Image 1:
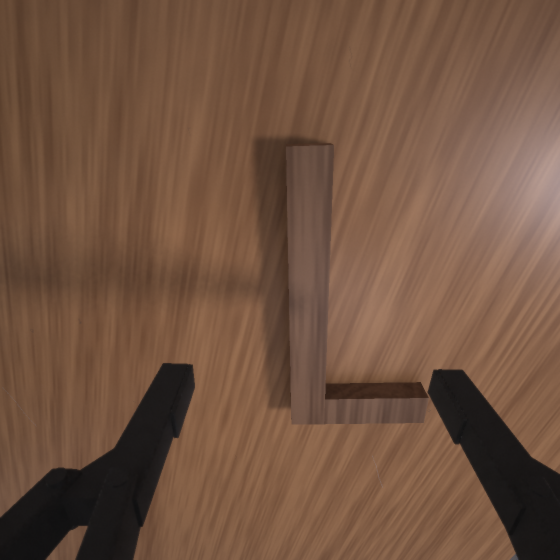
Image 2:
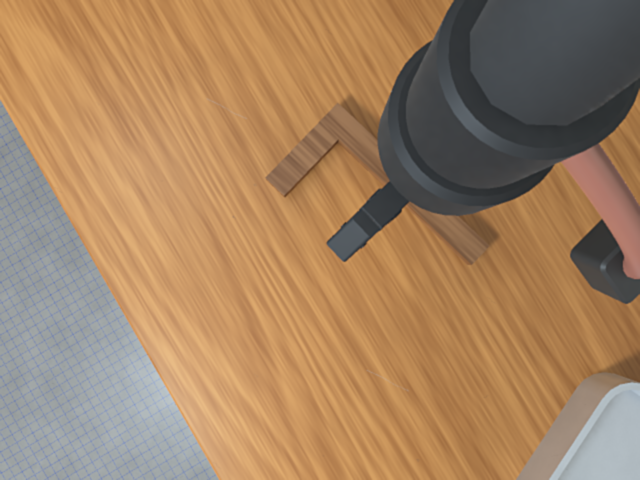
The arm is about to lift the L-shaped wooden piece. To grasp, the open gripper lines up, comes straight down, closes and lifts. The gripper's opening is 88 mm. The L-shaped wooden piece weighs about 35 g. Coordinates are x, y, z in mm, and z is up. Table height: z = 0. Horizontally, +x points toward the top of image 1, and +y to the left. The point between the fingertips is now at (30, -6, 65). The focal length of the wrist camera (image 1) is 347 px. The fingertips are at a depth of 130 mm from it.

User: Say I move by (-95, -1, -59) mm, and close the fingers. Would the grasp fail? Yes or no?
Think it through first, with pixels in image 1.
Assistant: Open fingertips: (232, 429) and (369, 432)
Their height above the table: 6 mm
Way in: clear.
Between the pads: nothing. They close 8 mm to the side of it.
Answer: Yes
